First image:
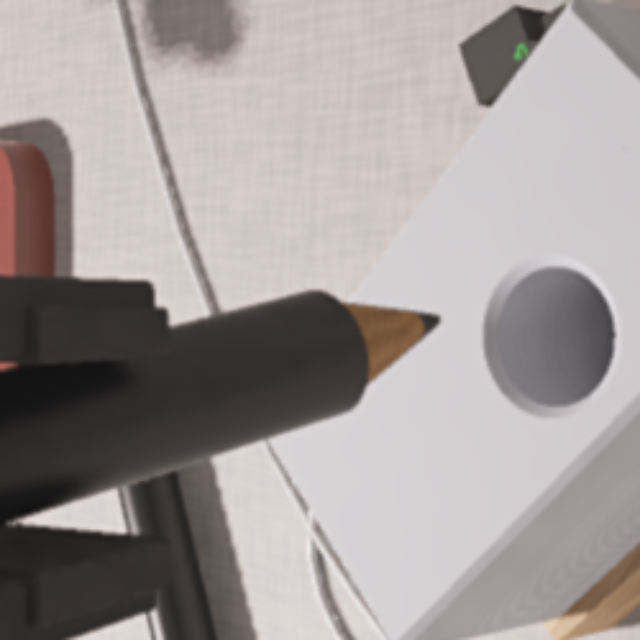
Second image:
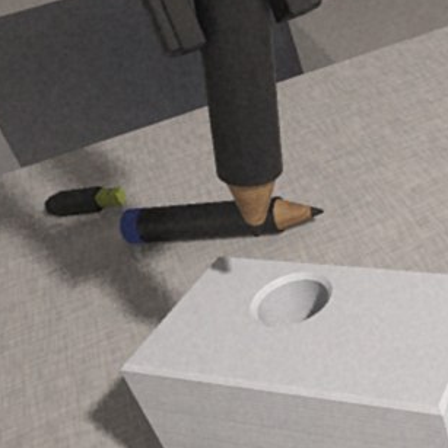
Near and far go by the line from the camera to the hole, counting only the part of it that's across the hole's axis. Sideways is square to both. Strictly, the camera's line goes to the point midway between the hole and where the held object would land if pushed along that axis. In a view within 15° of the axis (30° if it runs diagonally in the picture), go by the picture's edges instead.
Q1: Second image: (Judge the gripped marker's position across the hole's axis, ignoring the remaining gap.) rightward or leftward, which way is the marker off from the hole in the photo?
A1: leftward

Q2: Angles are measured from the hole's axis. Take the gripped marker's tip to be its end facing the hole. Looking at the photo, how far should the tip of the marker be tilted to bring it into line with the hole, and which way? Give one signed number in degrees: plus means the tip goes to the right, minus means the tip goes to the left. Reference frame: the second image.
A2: 12°

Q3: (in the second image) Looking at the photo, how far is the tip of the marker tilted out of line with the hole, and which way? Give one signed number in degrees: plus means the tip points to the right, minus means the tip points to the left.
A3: -12°
